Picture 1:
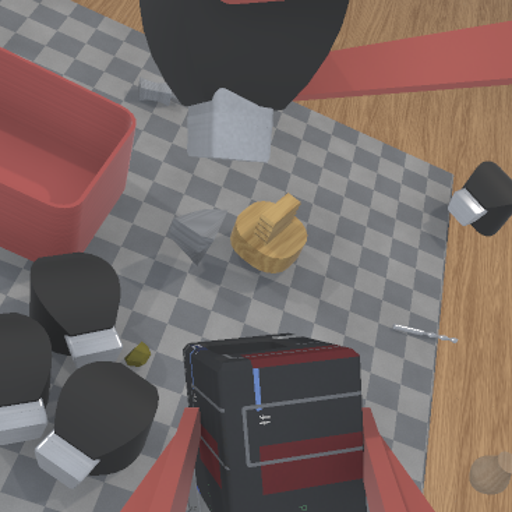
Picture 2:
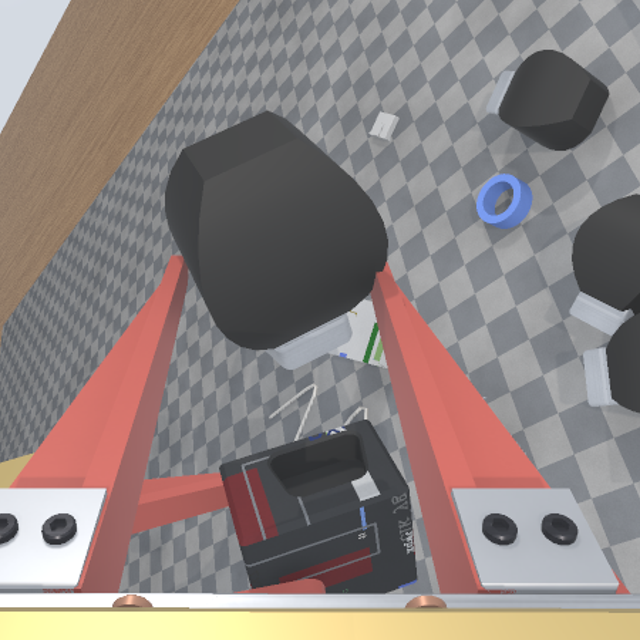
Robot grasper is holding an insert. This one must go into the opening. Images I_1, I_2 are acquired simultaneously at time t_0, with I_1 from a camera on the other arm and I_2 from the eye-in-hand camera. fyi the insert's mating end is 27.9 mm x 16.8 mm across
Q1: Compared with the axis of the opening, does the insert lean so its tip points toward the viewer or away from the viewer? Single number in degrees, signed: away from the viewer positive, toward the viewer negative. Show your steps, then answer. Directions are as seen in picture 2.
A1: If it were straight, the insert would be seen about 54° from end-on
It's seen about 47° from end-on
Its back end leans 54 - 47 = 7° toward the viewer, so its tip points away from the viewer
Final answer: 7

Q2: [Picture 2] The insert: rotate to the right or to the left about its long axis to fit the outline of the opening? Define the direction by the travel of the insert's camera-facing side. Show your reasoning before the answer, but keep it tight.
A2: Across its tip, its midline runs from (270,359) to (349,320)
Matched to the opening, that would run from (269,357) to (350,321)
So it's rolled about 4° to the right
Final answer: left

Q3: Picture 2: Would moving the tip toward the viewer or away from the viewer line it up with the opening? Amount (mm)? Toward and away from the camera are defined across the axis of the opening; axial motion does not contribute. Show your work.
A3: Picture 2: tip at (310,339), opening at (320,463)
Picture 1: tip at (228,159), opening at (247,344)
Let g be the gap along the axis, d the offset away from picture 2's camera, and s the offset to the right in picture 2
s ≈ 3.3 mm
In picture 2 it looks 34.9 mm out along the axis: 0.7 g + 0.71 d - 0.01 s = 34.9
In picture 1 it looks 49.2 mm out along the axis: 0.99 g + 0.11 s = 49.2
Solving: g = 49.3 mm, d = 0.6 mm
Final answer: toward, 0.6 mm

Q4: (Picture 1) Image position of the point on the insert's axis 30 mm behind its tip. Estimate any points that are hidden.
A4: (235,30)

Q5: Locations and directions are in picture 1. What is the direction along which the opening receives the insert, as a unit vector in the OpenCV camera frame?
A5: [0.07, 0.97, 0.22]

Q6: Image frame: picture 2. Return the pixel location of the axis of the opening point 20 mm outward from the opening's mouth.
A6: (312,417)

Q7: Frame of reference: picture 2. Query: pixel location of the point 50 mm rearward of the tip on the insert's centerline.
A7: (259,201)

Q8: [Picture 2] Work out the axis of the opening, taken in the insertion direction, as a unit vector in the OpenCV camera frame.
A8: [0.16, 0.86, 0.49]

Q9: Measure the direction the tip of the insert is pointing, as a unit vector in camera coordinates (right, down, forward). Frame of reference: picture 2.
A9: [0.29, 0.75, 0.60]

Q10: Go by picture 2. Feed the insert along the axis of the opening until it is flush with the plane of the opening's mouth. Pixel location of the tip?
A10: (330,460)

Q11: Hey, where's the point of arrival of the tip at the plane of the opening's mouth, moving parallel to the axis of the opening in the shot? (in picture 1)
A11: (243,343)

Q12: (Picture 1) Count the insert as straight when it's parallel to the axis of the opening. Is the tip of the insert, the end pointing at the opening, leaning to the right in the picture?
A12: No

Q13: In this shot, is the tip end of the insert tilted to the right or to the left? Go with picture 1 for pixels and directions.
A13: It's tilted to the left.
